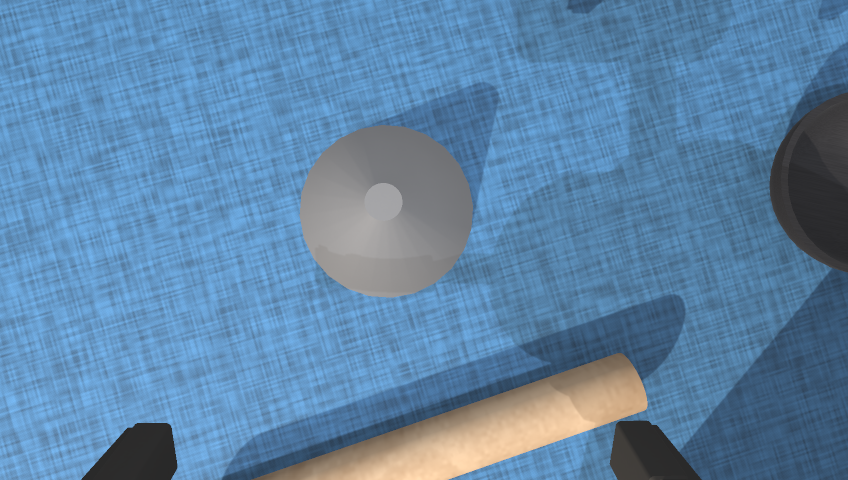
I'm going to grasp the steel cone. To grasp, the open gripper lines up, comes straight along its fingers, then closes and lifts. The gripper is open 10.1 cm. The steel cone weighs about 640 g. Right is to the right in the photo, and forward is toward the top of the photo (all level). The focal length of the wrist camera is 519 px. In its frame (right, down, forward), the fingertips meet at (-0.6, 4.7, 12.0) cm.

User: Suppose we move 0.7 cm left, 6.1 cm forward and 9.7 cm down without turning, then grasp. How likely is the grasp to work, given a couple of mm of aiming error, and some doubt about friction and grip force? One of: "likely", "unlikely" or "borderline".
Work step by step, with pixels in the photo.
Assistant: Open fingertips: (263, 214) and (503, 217)
Their height above the table: 2.3 cm
Way in: clear.
The fingers overlap it by 1.6 cm from their tips.
They meet a corner or a slope.
That's too steep for friction to hold.
Answer: unlikely

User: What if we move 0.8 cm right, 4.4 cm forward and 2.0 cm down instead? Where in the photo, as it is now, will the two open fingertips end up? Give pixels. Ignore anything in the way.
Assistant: (239, 254) and (608, 257)

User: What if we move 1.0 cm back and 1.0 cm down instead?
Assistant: (192, 471) and (596, 468)

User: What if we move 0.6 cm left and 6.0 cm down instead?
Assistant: (235, 382) and (527, 382)

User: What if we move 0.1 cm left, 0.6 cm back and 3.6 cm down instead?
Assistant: (225, 420) and (561, 419)

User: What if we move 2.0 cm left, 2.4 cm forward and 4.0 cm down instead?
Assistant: (167, 321) and (497, 322)

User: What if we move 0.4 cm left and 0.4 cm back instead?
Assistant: (158, 465) and (596, 462)
